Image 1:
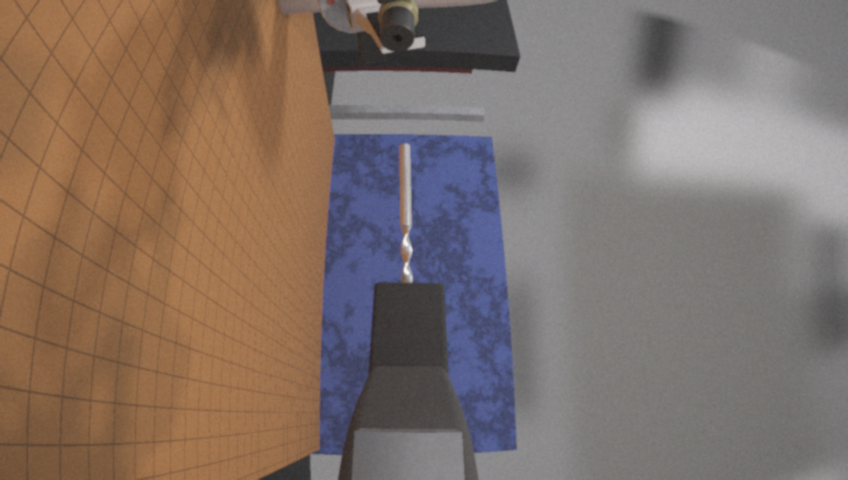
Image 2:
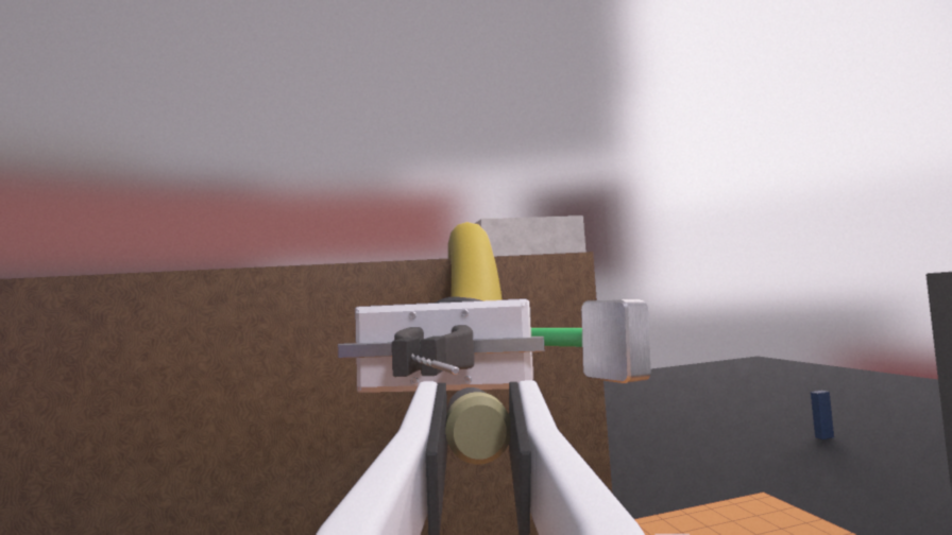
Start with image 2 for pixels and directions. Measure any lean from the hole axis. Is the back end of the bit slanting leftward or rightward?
It slants leftward.

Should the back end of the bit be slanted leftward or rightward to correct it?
It should be slanted rightward.

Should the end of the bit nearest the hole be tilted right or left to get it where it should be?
left

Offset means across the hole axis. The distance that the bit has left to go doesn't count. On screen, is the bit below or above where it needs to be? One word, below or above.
above

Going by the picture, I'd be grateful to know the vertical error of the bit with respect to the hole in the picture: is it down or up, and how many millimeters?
Up, 3.6 mm

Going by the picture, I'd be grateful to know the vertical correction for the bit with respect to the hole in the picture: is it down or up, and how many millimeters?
Down, 3.6 mm
